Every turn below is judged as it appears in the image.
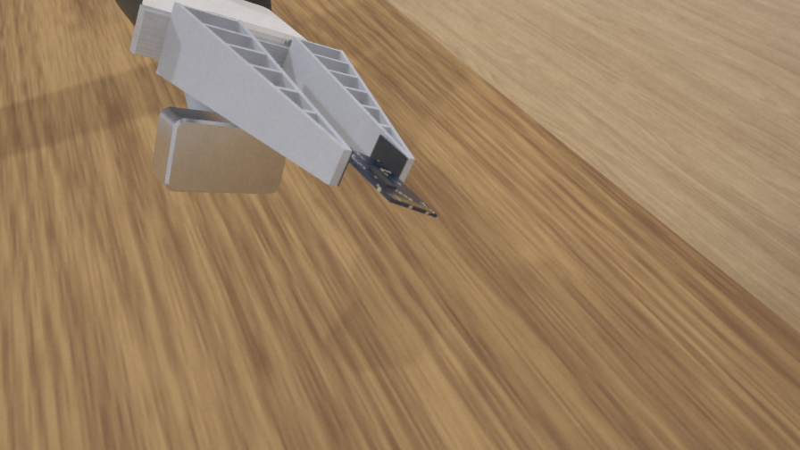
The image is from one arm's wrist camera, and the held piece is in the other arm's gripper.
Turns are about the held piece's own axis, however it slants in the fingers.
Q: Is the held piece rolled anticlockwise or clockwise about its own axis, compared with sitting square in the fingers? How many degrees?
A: Clockwise, 12 deg
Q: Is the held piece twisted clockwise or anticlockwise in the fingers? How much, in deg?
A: Clockwise, 12 deg
